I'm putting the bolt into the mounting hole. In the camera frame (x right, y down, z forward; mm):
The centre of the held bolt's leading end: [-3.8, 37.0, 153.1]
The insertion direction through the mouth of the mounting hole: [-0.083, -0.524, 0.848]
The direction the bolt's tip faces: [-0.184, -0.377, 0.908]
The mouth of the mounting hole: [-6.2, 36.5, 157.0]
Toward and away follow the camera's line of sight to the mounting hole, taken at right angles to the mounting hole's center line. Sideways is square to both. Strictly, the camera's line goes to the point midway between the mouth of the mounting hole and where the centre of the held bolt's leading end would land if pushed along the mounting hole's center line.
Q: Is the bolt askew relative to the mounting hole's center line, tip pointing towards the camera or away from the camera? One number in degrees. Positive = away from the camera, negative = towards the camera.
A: 9
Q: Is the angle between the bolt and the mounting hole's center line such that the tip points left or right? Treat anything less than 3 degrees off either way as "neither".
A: left
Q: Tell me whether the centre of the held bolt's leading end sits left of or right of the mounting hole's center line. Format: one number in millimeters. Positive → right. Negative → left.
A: 2.2
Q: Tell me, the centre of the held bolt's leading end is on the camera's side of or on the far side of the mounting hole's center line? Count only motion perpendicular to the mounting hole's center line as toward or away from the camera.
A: camera's side
